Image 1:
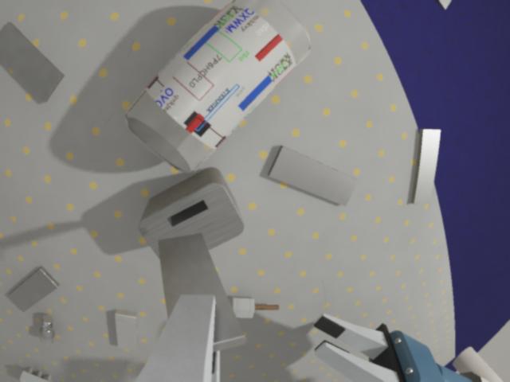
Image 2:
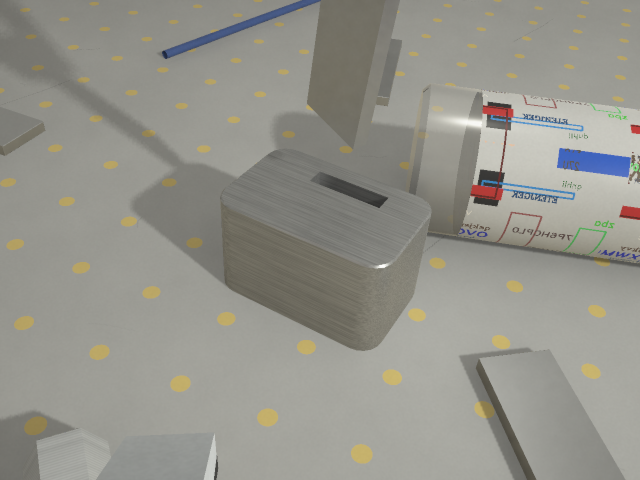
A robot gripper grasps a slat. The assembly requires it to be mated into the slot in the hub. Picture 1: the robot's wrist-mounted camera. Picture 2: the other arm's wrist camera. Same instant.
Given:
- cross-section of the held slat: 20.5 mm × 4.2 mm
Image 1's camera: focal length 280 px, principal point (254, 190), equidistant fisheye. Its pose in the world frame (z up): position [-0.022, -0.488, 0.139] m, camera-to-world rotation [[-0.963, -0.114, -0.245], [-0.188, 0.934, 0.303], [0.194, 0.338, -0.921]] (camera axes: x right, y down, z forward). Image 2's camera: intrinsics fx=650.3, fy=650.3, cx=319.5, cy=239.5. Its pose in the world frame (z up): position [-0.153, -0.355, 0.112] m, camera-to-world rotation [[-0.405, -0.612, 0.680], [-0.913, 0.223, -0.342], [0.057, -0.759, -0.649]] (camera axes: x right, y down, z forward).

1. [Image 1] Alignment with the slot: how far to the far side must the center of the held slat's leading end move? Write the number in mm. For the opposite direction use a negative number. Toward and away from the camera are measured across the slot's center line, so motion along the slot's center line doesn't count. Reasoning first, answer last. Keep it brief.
Image 1: tip at (180, 240), slot at (187, 213)
Image 2: tip at (335, 124), slot at (348, 189)
Let g be the gap along the axis, d the offset away from image 1's camera, and s the offset to the right in image 1
s ≈ -2.5 mm
In image 1 it looks 12.4 mm out along the axis: 0.41 g + 0.91 d + 0.02 s = 12.4
In image 2 it looks 16.3 mm out along the axis: 0.81 g - 0.3 d - 0.5 s = 16.3
Solving: g = 20.3 mm, d = 4.6 mm
So: -4.6
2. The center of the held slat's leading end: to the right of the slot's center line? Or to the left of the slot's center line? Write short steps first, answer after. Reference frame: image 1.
Tip at (180, 240), slot at (187, 213)
Gap along the axis ≈ 20.2 mm
Pushed straight in, it lands at (182, 221)
Its miss has a component of 4.7 px left
Scale that way ≈ 1.9 px/mm
Offset = 4.7 / 1.9 = 2.5 mm
So: left
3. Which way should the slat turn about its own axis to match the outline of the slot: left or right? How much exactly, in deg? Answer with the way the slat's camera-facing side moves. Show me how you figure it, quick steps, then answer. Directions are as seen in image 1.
Across its tip, its midline runs from (158, 243) to (202, 236)
Matched to the slot, that would run from (161, 250) to (199, 229)
So it's rolled about 23° right
So: 23 degrees left
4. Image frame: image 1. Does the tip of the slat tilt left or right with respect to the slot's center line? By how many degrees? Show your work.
Tip at (180, 240)
30 mm back along its center line: (190, 280)
If it were straight, that would be at (177, 280)
The difference has a component of 13.0 px right
At about 2.7 px/mm, that's 13.0 / 2.7 = 4.8 mm
Its rear end leans asin(4.8 / 30) = 9° that way, so its tip points left
So: 9 degrees left
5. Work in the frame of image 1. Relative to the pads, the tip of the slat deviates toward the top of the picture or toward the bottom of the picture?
up
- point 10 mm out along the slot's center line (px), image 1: (186, 222)
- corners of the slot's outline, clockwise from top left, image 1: (166, 218), (203, 199), (208, 208), (172, 227)
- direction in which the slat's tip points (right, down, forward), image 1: [-0.35, -0.35, 0.87]
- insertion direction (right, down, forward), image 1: [-0.19, -0.34, 0.92]
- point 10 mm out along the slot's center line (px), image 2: (351, 159)
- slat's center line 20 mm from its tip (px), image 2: (347, 57)
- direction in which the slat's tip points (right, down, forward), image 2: [-0.13, 0.65, 0.75]
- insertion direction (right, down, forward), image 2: [-0.06, 0.76, 0.65]
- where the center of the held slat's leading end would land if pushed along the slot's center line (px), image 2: (330, 187)
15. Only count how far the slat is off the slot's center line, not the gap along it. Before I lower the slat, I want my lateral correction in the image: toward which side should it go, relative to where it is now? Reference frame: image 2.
The right.
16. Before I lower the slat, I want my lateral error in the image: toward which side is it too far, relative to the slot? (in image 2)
The left.
